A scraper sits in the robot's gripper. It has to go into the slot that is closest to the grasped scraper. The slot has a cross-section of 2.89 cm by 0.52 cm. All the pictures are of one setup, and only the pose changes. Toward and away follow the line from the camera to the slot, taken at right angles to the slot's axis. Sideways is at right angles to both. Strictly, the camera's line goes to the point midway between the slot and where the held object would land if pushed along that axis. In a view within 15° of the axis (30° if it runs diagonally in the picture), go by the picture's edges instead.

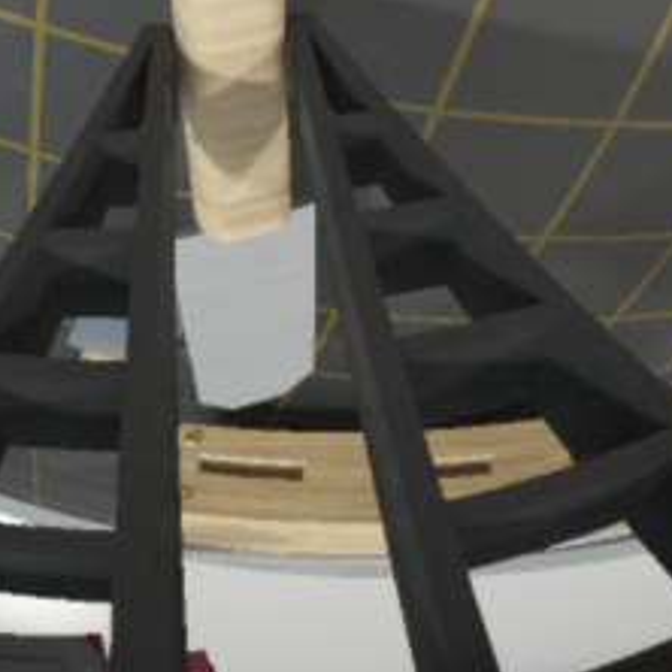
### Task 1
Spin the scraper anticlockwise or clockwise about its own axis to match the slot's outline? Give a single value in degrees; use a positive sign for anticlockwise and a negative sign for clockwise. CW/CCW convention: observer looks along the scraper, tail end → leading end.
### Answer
-27

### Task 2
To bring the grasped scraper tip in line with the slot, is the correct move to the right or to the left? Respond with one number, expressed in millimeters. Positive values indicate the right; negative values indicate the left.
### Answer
-4.4

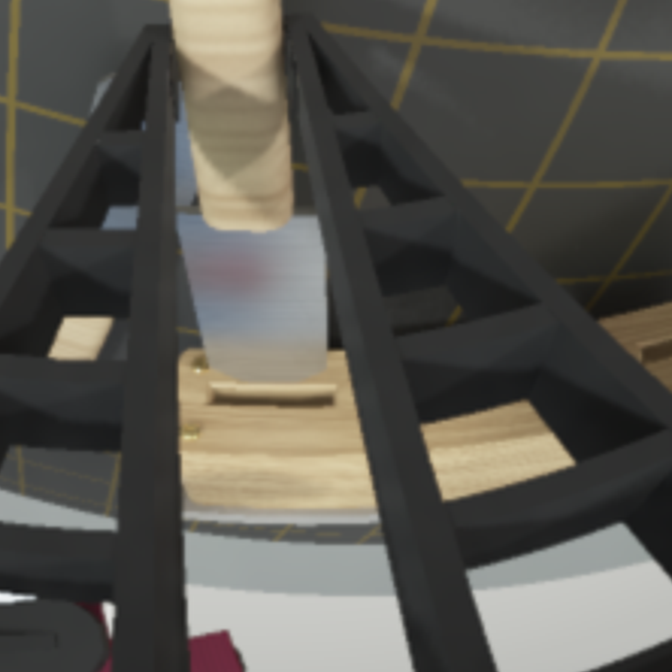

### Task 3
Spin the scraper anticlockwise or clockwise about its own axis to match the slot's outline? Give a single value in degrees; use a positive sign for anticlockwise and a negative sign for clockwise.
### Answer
0

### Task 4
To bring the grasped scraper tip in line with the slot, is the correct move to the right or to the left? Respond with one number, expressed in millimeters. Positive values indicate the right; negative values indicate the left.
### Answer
0.0

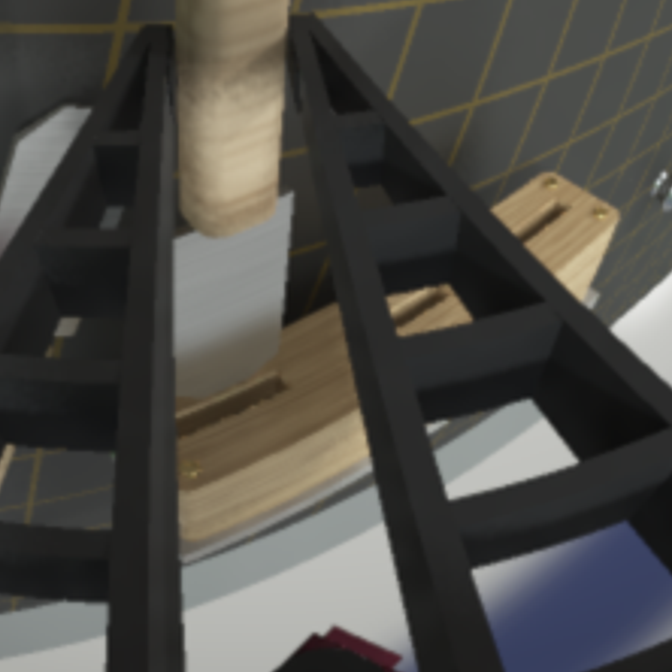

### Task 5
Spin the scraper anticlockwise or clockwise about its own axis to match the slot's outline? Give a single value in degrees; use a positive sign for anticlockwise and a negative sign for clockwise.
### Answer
0

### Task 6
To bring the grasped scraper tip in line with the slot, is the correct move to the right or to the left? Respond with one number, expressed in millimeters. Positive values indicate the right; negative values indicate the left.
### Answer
1.1

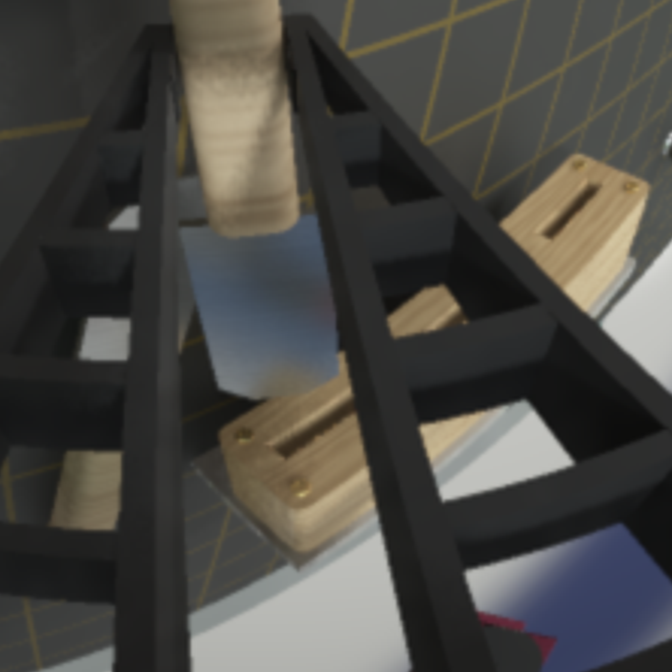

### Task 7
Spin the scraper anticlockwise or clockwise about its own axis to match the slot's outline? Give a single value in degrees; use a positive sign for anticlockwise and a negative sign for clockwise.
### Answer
33

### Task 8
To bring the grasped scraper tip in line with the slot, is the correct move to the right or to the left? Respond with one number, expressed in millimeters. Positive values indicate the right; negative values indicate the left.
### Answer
9.4

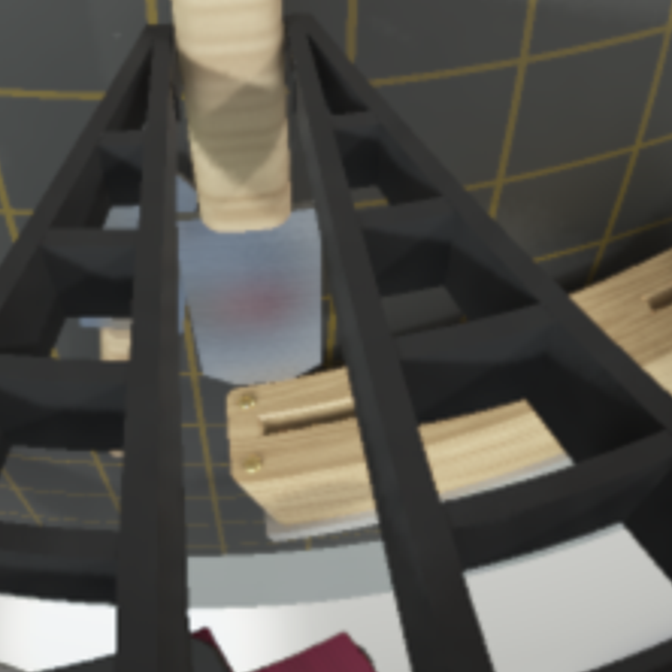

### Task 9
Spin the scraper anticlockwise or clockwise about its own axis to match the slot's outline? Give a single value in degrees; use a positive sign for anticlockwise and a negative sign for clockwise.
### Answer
-1

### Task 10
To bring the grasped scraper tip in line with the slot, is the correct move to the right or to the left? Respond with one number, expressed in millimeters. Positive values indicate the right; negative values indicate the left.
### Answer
6.7

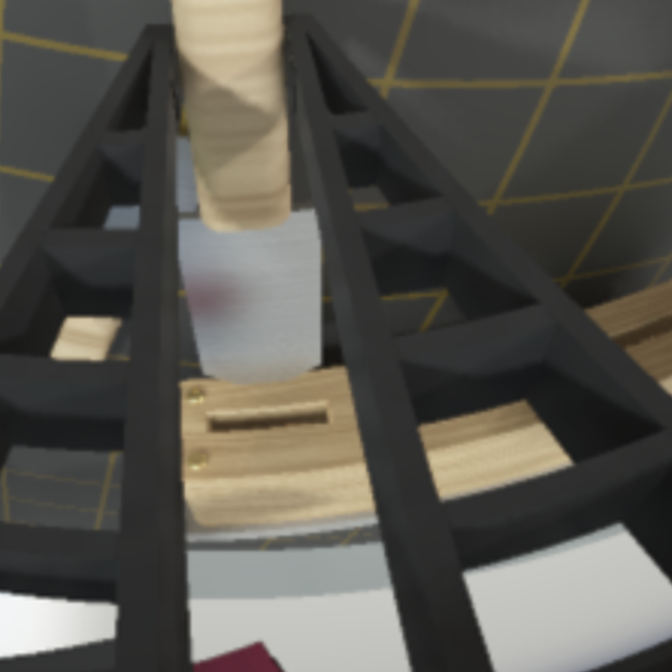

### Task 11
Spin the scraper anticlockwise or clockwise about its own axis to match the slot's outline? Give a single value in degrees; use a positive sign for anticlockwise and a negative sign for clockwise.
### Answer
0

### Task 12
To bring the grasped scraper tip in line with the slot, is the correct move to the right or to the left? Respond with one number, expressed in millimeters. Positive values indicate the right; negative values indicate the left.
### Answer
0.0

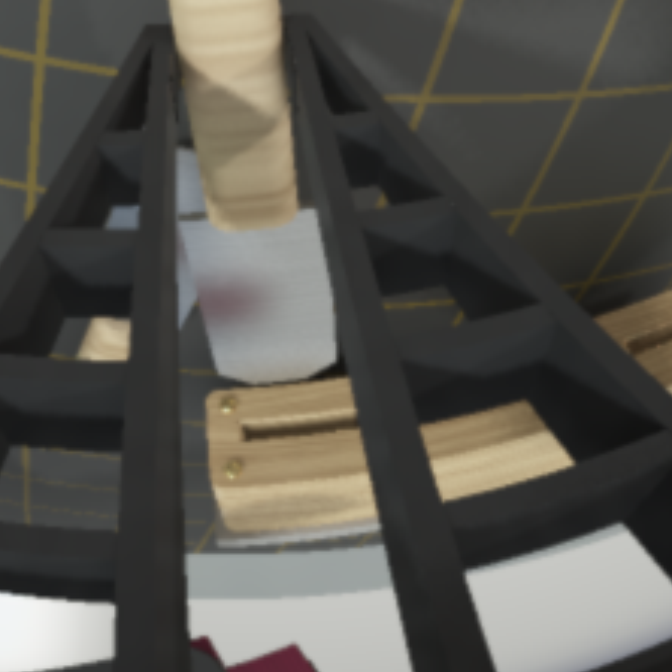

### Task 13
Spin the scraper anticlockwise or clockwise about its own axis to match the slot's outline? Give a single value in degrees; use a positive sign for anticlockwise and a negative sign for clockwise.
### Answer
0

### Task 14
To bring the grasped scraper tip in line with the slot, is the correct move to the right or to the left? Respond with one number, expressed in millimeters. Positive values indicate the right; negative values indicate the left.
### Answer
4.4

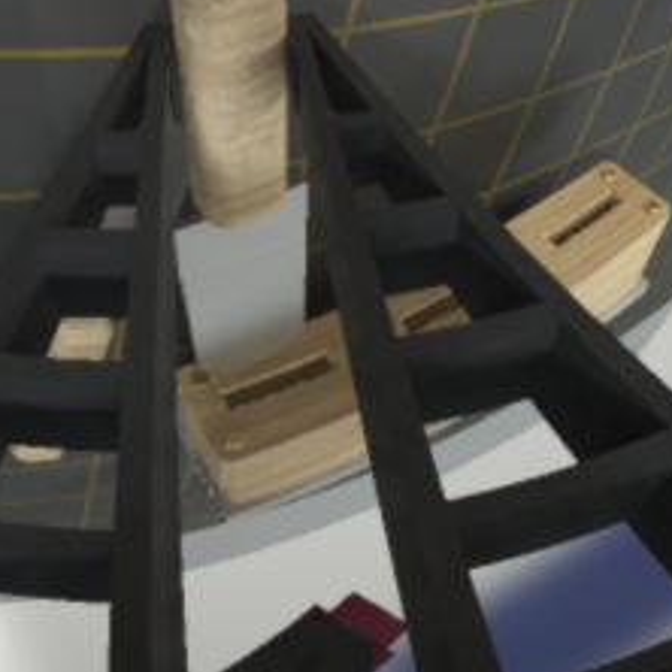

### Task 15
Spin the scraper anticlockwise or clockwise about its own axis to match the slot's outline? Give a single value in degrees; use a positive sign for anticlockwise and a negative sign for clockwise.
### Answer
-2

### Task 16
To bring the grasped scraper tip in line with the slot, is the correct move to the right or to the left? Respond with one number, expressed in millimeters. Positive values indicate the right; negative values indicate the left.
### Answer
6.3
